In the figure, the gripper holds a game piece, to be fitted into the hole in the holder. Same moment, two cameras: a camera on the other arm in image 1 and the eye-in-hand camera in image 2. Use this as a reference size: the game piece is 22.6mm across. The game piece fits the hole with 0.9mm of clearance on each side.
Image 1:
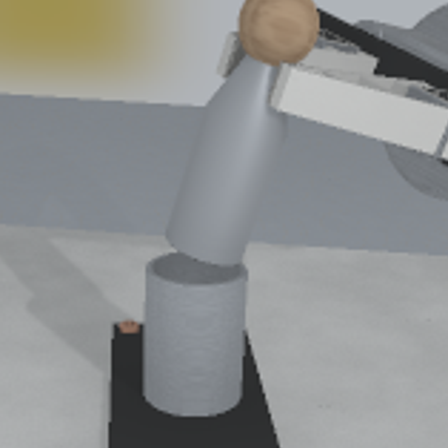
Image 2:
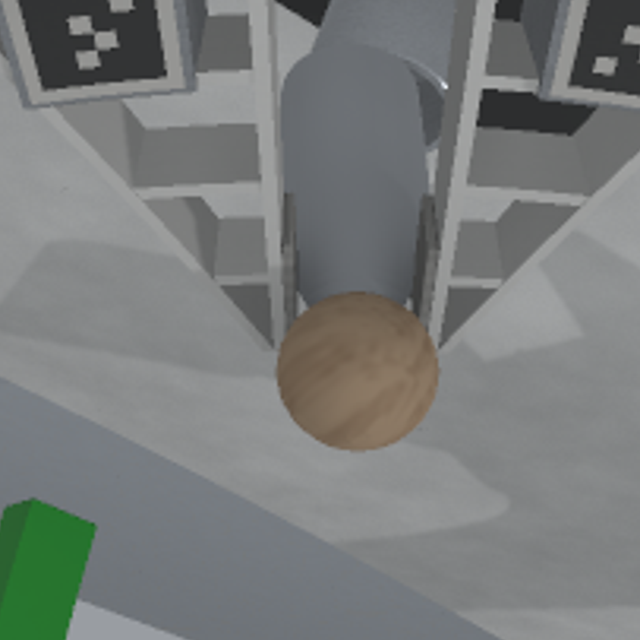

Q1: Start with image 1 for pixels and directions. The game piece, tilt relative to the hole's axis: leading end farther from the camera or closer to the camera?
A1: Farther

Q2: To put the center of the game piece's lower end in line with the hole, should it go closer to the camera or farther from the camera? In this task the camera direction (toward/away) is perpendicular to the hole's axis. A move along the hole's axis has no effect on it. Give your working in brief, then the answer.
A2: Image 1: leading end at (203, 247), hole at (196, 267)
Image 2: leading end at (349, 96), hole at (376, 107)
Let g be the gap along the axis, d the offset away from image 1's camera, and s the offset to the right in image 1
s ≈ 1.6 mm
In image 1 it looks 5.8 mm out along the axis: 0.94 g + 0.34 d = 5.8
In image 2 it looks -4.8 mm across the axis (right is positive): -0.85 d + 0.52 s = -4.8
Solving: g = 3.8 mm, d = 6.6 mm
Answer: Closer

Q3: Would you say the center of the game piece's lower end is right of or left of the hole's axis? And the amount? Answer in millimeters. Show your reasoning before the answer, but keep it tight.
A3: Leading end at (203, 247), hole at (196, 267)
Gap along the axis ≈ 3.7 mm
Pushed straight in, it lands at (202, 259)
Its miss has a component of 5.9 px right
Scale that way ≈ 3.63 px/mm
Offset = 5.9 / 3.63 = 1.6 mm
Answer: Right, 1.6 mm
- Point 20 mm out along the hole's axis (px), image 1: (199, 195)
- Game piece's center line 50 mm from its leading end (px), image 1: (263, 70)
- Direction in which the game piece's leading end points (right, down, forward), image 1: [-0.31, 0.84, 0.45]
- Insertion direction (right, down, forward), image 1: [-0.05, 0.91, 0.42]
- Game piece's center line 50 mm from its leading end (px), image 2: (356, 305)
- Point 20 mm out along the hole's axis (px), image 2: (352, 188)
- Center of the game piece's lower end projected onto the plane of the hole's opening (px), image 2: (354, 82)
